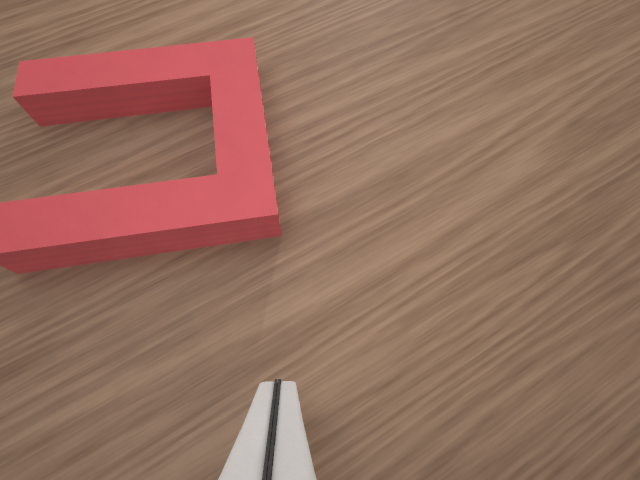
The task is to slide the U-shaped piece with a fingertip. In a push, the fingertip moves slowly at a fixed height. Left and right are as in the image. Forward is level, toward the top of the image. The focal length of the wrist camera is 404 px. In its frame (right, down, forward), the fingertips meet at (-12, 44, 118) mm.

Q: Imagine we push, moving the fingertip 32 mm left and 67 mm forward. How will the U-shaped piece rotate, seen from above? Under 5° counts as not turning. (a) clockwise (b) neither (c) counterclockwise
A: b
